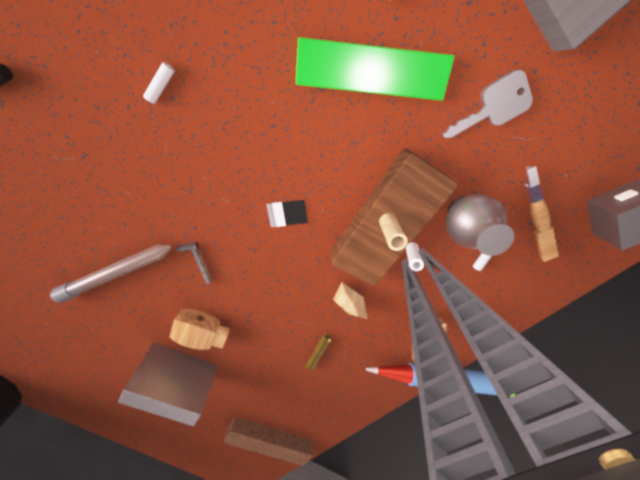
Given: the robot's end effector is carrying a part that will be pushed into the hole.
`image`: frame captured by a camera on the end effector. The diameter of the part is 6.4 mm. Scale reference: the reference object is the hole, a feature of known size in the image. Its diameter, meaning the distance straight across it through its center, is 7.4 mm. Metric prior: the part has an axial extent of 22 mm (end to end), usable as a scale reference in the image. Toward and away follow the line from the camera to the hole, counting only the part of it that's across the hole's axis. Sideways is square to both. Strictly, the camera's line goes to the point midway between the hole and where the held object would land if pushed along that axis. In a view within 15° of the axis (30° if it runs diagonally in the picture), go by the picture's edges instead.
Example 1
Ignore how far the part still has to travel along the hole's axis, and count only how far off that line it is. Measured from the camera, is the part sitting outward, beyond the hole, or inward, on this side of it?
Outward
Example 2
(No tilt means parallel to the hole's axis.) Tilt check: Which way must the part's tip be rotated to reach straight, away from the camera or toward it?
The tip must be rotated 11° toward the camera.
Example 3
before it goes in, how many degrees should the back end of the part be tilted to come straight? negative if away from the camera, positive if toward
-11°
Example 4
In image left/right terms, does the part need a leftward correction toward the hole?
Yes
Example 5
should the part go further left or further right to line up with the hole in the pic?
further left
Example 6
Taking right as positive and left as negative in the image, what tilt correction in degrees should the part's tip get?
-5°
